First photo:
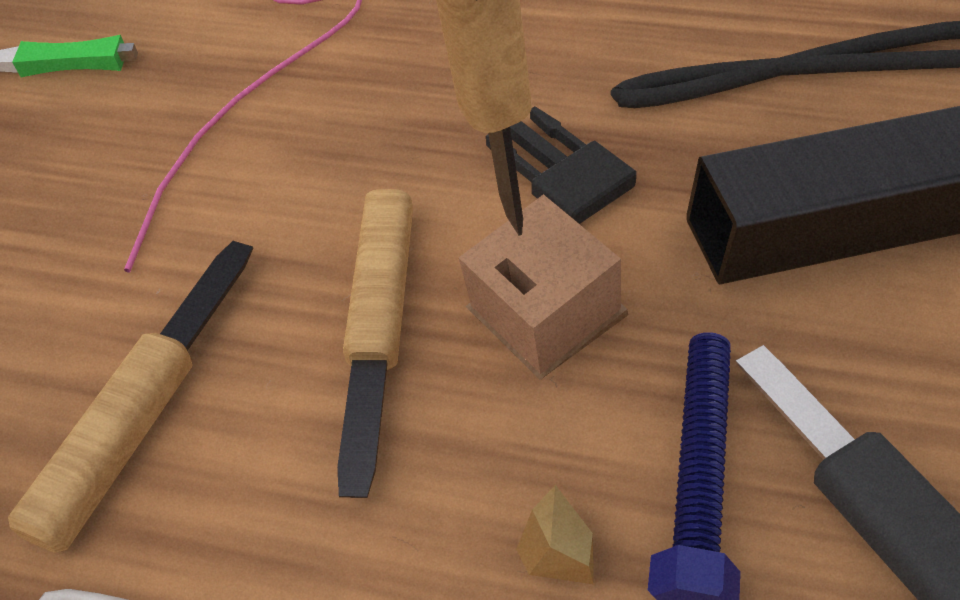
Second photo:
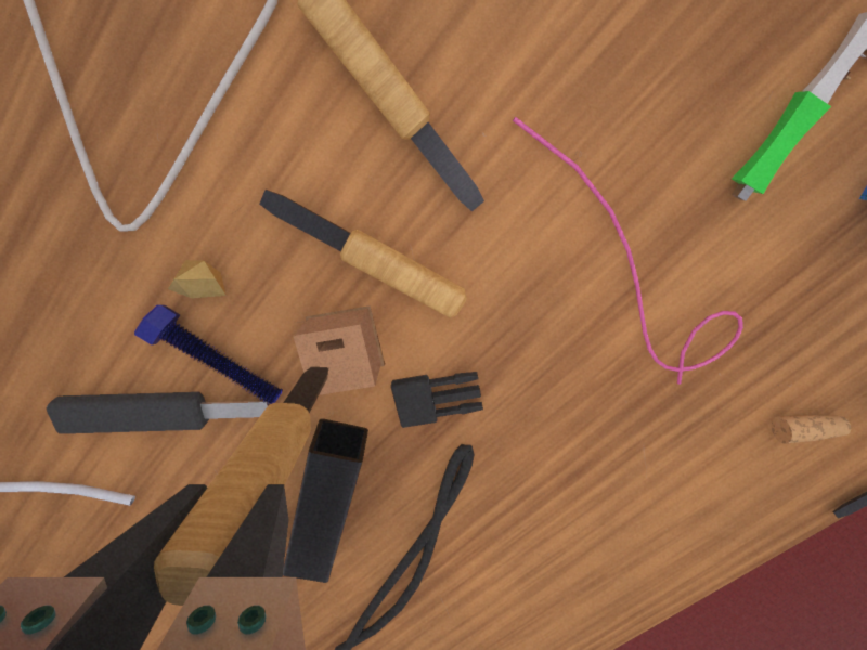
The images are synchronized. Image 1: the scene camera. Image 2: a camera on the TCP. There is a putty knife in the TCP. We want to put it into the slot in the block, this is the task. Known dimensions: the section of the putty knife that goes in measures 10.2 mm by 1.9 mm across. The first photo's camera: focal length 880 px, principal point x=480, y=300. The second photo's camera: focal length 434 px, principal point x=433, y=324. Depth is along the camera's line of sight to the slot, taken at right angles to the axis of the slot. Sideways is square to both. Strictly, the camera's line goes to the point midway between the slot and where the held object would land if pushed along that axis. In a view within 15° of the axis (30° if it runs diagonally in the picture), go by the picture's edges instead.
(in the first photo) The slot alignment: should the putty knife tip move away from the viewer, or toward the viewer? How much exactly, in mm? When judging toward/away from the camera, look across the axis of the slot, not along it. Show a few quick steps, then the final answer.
The first photo: leading end at x=514, y=225, slot at x=515, y=276
The second photo: leading end at x=320, y=368, slot at x=330, y=345
Let g be the gap along the axis, d the offset away from the first photo's camera, and s the offset to the right in the first photo
s ≈ 2.0 mm
In the first photo it looks 13.1 mm out along the axis: 0.57 g + 0.82 d - 0.01 s = 13.1
In the second photo it looks 1.4 mm across the axis (right is positive): 0.98 d + 0.18 s = 1.4
Solving: g = 21.5 mm, d = 1.1 mm
Answer: 1.1 mm toward
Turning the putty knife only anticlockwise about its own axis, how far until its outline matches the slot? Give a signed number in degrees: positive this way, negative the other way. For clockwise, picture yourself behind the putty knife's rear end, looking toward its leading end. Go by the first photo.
14
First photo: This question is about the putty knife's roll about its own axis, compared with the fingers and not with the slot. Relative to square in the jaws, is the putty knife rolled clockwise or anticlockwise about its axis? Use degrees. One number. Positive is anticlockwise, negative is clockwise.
-4
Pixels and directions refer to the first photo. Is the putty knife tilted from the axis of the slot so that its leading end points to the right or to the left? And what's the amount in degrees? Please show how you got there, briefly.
Leading end at x=514, y=225
50 mm back along its center line: x=491, y=84
If it were straight, that would be at x=491, y=84
The difference has a component of 0.3 px to the right
At about 4.66 px/mm, that's 0.3 / 4.66 = 0.1 mm
Its rear end leans asin(0.1 / 50) = 0° that way
Answer: 0°
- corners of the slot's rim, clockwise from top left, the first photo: x=494, y=267, x=507, y=257, x=537, y=284, x=524, y=295
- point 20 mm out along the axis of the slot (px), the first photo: x=507, y=233
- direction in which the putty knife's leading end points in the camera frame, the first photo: [0.13, 0.53, 0.84]
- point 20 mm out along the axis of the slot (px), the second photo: x=320, y=361
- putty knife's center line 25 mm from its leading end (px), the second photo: x=303, y=395
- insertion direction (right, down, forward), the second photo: [0.00, -0.32, 0.95]
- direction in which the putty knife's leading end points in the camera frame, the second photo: [0.00, -0.32, 0.95]
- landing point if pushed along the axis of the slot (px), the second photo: x=331, y=349
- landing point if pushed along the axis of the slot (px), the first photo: x=521, y=271
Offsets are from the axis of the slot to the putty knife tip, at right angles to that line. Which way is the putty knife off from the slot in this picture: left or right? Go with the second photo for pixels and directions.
right
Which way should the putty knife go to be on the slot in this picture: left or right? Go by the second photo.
left
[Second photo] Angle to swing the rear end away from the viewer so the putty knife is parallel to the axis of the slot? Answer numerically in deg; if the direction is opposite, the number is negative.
0
